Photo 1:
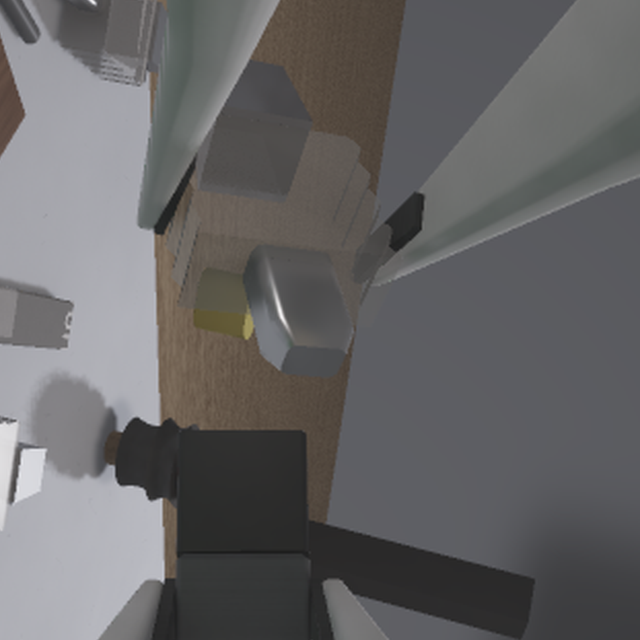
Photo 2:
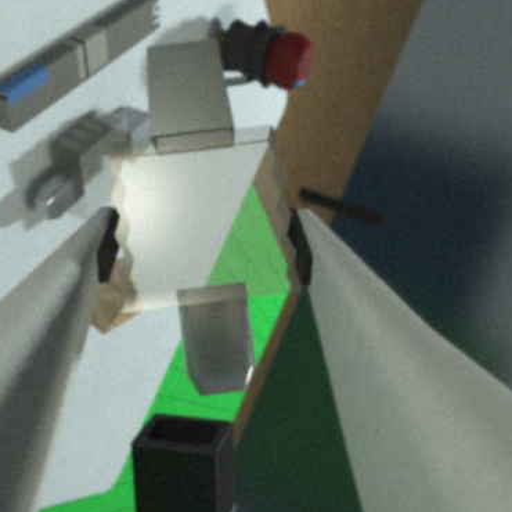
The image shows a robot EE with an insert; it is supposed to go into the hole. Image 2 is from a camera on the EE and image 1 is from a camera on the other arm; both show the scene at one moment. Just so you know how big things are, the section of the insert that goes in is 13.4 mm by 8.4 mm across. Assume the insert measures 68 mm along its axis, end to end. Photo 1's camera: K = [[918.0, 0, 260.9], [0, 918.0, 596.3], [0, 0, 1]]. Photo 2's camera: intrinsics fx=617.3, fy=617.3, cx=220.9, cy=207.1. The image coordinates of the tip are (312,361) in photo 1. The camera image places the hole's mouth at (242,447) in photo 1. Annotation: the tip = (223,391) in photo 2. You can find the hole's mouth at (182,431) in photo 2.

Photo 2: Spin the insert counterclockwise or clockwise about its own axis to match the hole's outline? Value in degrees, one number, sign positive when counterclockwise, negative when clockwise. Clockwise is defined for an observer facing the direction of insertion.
-17

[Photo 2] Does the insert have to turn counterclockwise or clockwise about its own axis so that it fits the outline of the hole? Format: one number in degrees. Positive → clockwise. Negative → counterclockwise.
17

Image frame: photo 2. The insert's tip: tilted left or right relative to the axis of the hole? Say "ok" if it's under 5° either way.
ok

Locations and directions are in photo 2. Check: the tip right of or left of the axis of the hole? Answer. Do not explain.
right

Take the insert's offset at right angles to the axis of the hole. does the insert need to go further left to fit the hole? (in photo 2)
yes

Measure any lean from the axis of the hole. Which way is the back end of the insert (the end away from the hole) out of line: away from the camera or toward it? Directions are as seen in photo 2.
Away from the camera

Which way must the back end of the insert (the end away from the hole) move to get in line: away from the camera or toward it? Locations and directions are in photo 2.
Toward it

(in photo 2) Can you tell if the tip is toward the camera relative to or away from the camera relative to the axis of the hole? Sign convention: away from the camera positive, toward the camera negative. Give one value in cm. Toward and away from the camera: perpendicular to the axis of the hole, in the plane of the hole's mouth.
-0.7

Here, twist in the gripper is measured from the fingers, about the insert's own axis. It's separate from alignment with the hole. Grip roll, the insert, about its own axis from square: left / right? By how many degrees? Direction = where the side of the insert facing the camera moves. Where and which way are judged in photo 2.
2° left
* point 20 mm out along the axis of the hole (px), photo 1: (242,326)
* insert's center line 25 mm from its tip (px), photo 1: (280,249)
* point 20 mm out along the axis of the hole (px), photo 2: (178,338)
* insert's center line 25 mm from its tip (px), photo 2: (208,261)
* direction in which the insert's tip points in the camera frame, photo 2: [0.12, 0.98, -0.15]
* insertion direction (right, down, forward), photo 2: [0.04, 0.99, 0.16]
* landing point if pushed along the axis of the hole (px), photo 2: (225,448)
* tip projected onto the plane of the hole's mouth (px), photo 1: (314,435)
